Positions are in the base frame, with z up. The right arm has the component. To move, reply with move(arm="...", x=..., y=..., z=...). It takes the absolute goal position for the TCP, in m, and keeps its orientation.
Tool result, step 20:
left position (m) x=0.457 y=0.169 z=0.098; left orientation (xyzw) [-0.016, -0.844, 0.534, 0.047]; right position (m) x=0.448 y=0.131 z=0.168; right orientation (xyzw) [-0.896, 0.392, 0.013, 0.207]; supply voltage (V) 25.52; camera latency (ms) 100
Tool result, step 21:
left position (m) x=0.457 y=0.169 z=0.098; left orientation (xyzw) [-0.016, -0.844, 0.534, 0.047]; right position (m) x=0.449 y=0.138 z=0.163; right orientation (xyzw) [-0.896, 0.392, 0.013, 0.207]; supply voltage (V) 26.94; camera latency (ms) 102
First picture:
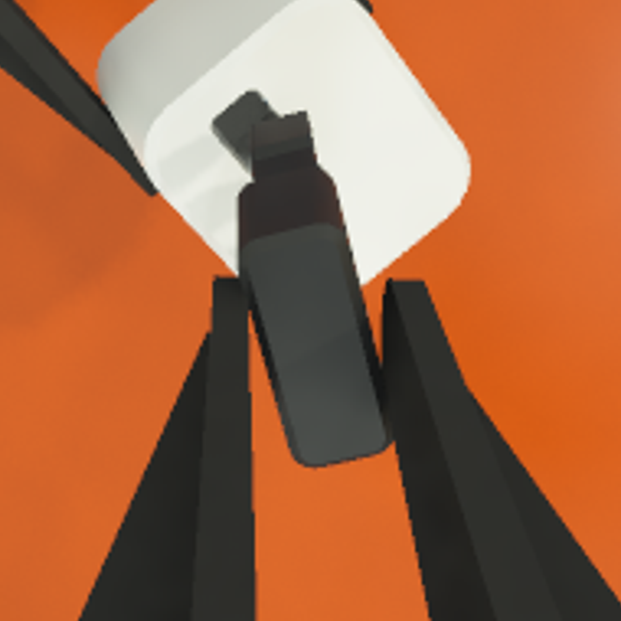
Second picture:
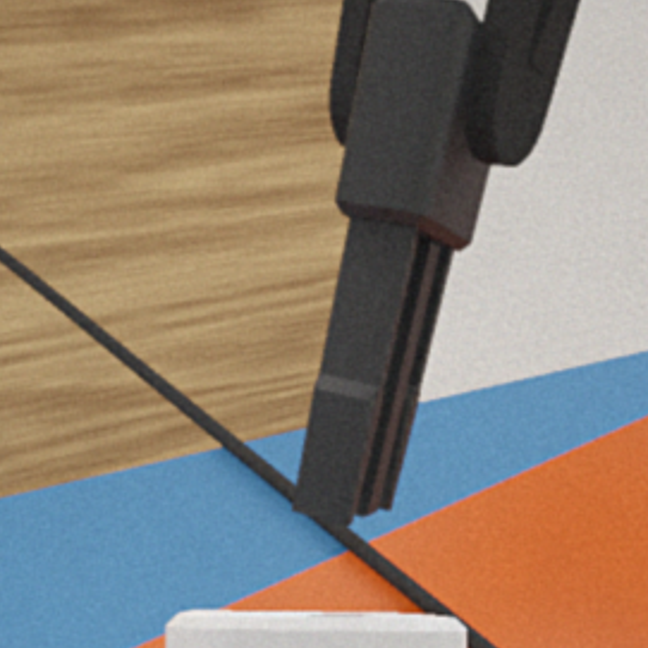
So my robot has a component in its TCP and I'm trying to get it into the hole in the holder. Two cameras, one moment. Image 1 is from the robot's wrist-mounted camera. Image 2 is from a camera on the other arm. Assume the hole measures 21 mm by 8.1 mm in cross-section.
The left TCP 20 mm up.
move(arm="left", x=0.457, y=0.169, z=0.118)
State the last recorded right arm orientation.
[-0.896, 0.392, 0.013, 0.207]
